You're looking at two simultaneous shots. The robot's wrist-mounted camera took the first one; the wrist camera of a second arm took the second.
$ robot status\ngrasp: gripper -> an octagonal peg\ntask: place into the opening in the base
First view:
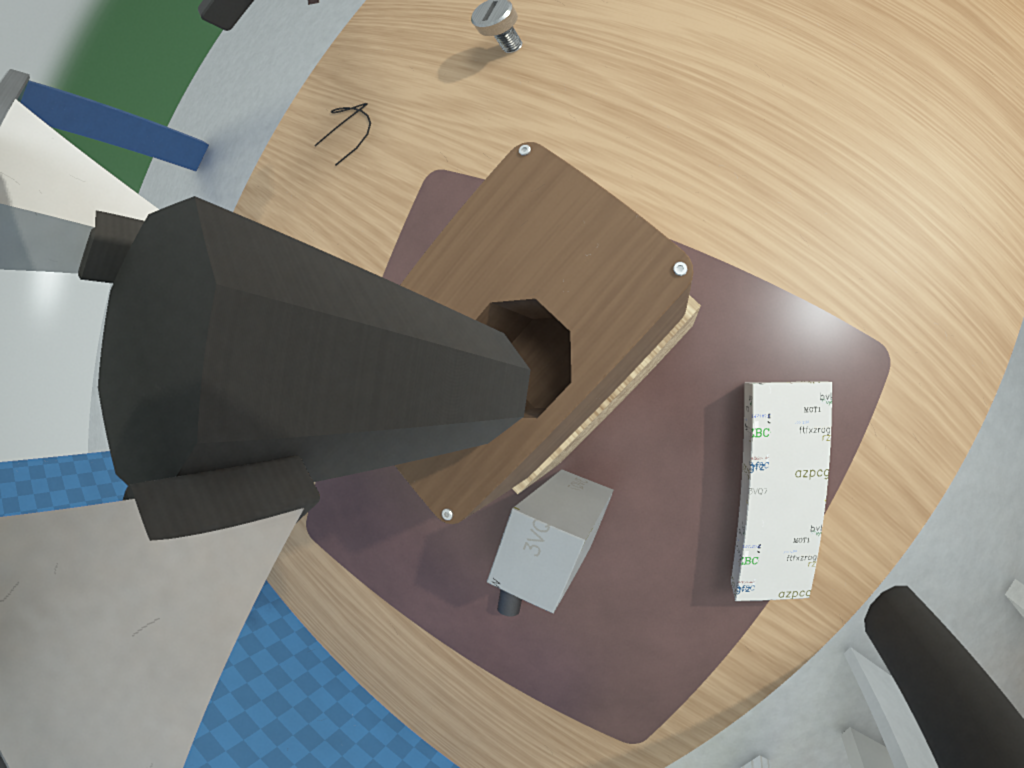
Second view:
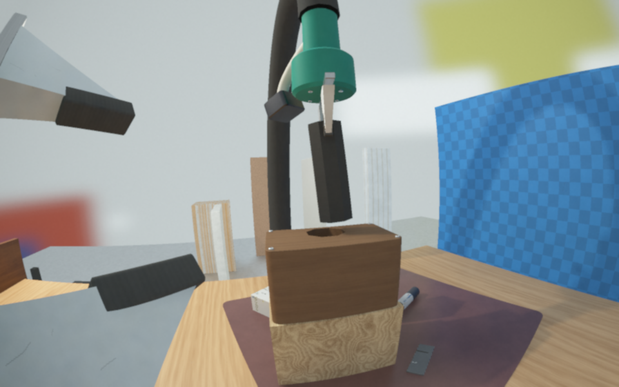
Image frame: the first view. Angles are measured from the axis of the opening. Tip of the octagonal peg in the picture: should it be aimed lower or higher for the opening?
higher

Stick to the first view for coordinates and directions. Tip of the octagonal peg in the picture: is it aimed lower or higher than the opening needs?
lower

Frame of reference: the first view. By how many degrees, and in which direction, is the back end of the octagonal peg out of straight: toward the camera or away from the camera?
3°, toward the camera

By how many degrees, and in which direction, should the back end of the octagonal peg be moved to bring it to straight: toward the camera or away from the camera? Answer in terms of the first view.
3°, away from the camera

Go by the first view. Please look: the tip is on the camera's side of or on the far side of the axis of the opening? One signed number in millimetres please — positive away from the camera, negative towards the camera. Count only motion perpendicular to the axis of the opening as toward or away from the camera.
7.7

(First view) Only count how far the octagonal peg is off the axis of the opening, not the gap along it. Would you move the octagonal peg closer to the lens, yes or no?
Yes

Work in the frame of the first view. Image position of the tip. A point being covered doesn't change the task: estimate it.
(474, 385)

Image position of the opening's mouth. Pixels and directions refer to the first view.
(513, 358)

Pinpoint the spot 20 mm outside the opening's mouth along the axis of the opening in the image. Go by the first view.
(489, 356)

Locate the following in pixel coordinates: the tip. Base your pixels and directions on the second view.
(335, 219)

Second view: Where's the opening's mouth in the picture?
(325, 232)

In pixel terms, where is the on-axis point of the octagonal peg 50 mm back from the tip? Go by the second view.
(330, 173)

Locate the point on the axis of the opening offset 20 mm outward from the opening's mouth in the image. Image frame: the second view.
(325, 213)

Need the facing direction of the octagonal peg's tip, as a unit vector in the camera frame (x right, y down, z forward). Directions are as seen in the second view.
[0.12, 0.99, 0.09]

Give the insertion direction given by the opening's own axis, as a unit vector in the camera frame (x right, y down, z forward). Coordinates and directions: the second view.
[0.04, 1.00, 0.07]

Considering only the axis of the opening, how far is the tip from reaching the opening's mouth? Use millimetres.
13.4 mm

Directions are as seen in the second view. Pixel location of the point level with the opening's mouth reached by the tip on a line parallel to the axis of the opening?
(336, 231)

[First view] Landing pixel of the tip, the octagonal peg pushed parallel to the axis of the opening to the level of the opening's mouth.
(491, 384)
